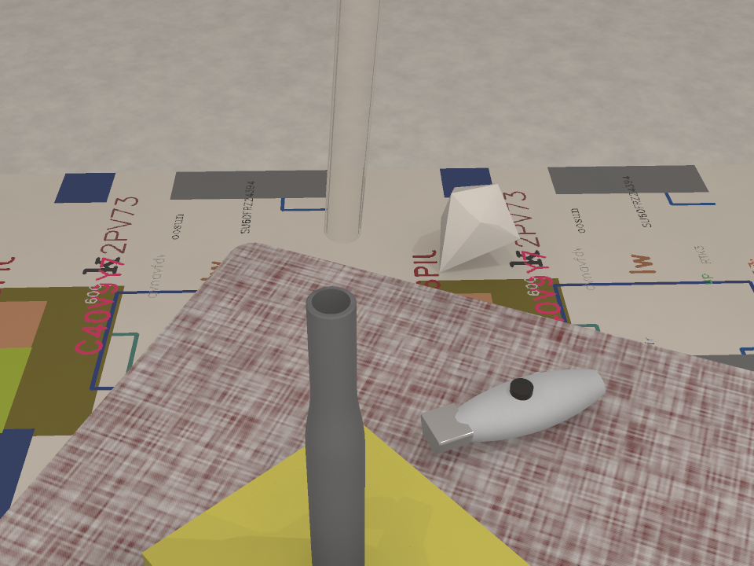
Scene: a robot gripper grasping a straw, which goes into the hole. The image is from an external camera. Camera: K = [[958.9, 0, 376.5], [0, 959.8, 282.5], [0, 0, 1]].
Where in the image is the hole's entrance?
(331, 301)

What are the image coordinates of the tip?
(342, 230)

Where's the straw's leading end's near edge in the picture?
(342, 243)

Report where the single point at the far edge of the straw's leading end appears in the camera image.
(342, 218)

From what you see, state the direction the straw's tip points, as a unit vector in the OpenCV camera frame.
[-0.08, 0.70, 0.71]

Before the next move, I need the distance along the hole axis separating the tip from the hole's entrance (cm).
1.66

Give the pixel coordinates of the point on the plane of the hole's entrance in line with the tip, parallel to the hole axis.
(343, 283)

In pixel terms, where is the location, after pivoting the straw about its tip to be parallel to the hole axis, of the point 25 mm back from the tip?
(341, 142)

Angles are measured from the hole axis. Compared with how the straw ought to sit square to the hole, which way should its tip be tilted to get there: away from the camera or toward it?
Toward it

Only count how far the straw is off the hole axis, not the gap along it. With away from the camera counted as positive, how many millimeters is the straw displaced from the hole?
7.0 mm

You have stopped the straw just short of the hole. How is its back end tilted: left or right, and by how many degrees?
Right, 4°

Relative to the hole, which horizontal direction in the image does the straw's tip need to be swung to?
Right
